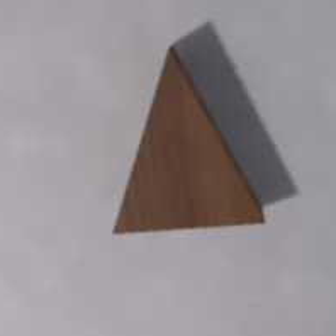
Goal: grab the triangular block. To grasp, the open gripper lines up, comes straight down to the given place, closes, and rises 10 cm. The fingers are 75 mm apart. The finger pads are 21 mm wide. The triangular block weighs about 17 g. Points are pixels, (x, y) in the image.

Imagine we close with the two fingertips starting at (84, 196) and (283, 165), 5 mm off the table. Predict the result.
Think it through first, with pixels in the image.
Way in: clear.
The fingers overlap it by 12 mm from their tips.
Width at the pads: 52 mm
Once gripped, the pads press on it about 25° from head-on.
Weight: about 17 g
Center of mass: (183, 167), 6 mm horizontally from the middle of where it's gripped
The pads can hold that.
Answer: It's held firmly, and lifts cleanly.
